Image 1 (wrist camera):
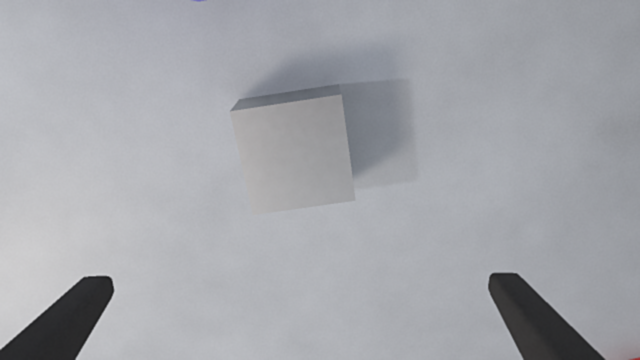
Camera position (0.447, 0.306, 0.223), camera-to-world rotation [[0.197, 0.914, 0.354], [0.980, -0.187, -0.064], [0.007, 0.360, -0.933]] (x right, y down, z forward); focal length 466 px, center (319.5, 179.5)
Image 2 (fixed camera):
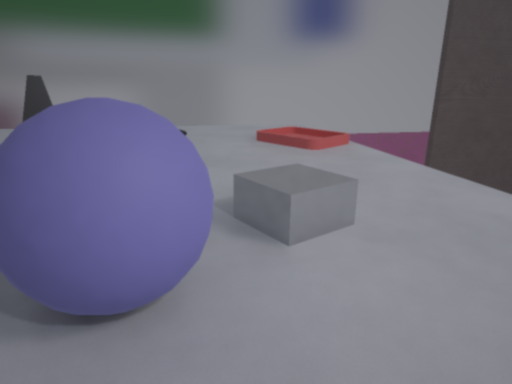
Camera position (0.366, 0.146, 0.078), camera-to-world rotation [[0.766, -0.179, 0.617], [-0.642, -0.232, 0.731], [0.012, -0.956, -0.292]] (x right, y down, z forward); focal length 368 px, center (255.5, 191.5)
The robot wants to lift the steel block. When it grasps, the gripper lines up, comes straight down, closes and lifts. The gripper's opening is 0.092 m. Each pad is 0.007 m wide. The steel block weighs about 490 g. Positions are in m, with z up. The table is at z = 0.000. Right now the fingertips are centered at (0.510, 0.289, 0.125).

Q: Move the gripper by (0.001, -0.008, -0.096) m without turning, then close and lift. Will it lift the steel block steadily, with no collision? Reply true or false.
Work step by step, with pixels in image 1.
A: Open fingertips: (184, 165) and (394, 163)
Their height above the table: 0.029 m
Way in: clear.
Between the pads: nothing. They close 0.003 m short of it.
Answer: false

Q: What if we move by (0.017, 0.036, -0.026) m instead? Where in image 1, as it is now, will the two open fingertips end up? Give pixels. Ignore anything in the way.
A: (280, 261) and (581, 259)

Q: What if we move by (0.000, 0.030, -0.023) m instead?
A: (243, 221) and (563, 219)

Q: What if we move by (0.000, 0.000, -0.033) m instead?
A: (156, 224) and (452, 222)

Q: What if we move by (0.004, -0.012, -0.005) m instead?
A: (82, 293) and (436, 290)

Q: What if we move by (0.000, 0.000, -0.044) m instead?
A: (167, 209) and (442, 207)

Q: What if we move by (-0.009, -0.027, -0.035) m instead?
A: (65, 213) and (360, 210)
